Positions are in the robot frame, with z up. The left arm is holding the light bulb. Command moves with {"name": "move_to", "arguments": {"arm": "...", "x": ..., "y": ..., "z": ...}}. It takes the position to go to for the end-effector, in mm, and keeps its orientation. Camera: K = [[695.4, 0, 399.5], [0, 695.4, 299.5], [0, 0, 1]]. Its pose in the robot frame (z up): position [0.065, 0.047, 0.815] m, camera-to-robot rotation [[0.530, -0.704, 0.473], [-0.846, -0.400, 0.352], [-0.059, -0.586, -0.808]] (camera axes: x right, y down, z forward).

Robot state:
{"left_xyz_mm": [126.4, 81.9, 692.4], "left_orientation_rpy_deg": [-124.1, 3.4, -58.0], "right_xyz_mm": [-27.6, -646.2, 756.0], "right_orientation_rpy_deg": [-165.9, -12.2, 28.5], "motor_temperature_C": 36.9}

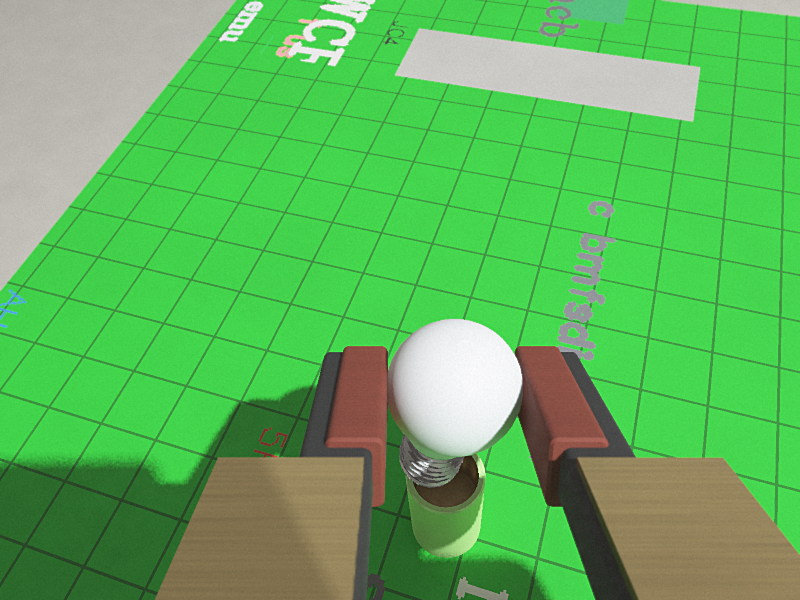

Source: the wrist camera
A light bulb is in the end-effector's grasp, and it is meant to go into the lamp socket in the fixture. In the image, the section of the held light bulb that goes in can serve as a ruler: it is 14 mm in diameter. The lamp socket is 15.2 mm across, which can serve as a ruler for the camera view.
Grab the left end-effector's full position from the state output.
[126.4, 81.9, 692.4]
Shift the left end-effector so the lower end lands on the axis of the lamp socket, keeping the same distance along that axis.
{"name": "move_to", "arguments": {"arm": "left", "x": 127.3, "y": 78.3, "z": 692.4}}
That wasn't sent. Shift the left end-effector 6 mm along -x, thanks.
{"name": "move_to", "arguments": {"arm": "left", "x": 120.4, "y": 81.9, "z": 692.4}}
